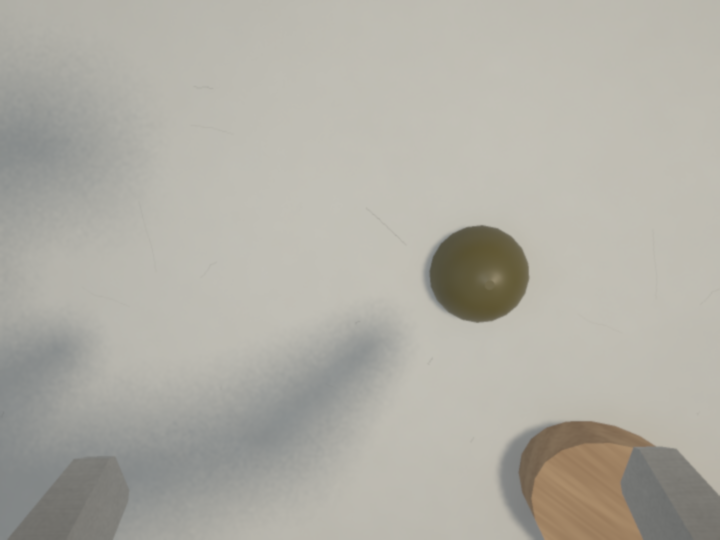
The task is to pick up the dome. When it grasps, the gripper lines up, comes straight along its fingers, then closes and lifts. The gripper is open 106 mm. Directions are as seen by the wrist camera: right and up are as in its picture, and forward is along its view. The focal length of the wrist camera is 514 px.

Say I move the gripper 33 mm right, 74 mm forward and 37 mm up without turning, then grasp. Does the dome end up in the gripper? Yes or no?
No

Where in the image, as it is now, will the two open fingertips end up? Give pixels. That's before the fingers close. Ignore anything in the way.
(312, 285) and (612, 279)

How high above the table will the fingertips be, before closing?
14 mm

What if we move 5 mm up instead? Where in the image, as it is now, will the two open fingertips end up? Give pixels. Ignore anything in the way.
(122, 448) and (626, 439)

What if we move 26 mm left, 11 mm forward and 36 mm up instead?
(32, 302) and (488, 292)

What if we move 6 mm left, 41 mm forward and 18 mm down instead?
(165, 479) and (530, 472)
